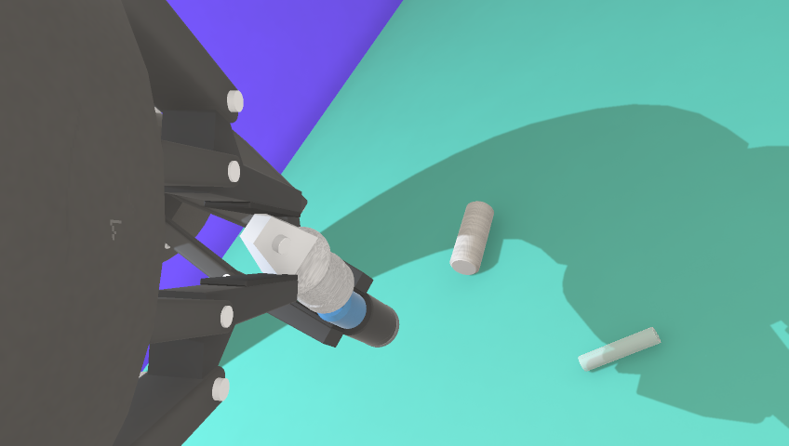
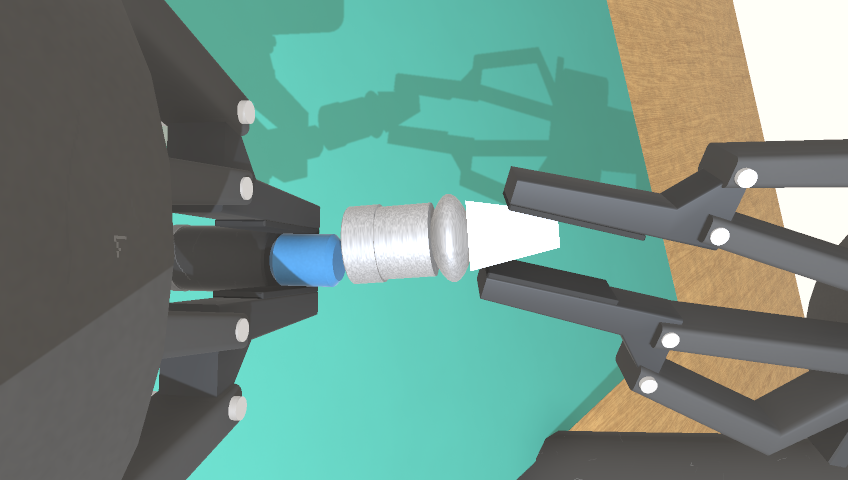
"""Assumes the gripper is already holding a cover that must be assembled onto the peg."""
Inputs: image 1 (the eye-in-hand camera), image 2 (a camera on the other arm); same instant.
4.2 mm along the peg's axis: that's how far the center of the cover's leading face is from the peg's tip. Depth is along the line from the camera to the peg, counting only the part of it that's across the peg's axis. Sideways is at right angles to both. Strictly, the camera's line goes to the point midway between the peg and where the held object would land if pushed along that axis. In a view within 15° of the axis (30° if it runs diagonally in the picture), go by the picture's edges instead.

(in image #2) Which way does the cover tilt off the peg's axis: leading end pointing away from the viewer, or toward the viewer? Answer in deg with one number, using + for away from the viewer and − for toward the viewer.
-2
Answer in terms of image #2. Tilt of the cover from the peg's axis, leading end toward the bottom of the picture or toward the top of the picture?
down
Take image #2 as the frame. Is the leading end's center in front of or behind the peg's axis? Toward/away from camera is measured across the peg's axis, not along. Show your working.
Image #2: leading end at (352, 245), peg at (339, 260)
Image #1: leading end at (327, 285), peg at (331, 301)
Let g be the gap along the axis, d the offset away from image #2's camera, and s the offset downward in image #2
s ≈ -4.2 mm
In image #2 it looks 3.2 mm out along the axis: 0.94 g + 0.33 d = 3.2
In image #1 it looks 3.9 mm out along the axis: 0.48 g - 0.87 d + 0.03 s = 3.9
Solving: g = 4.2 mm, d = -2.3 mm
Answer: in front
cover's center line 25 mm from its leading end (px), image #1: (299, 262)
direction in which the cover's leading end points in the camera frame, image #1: [0.26, 0.41, 0.88]
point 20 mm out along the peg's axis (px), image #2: (410, 261)
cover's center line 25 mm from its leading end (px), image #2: (443, 238)
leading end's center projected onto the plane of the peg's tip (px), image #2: (337, 245)
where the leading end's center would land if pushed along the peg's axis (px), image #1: (332, 288)
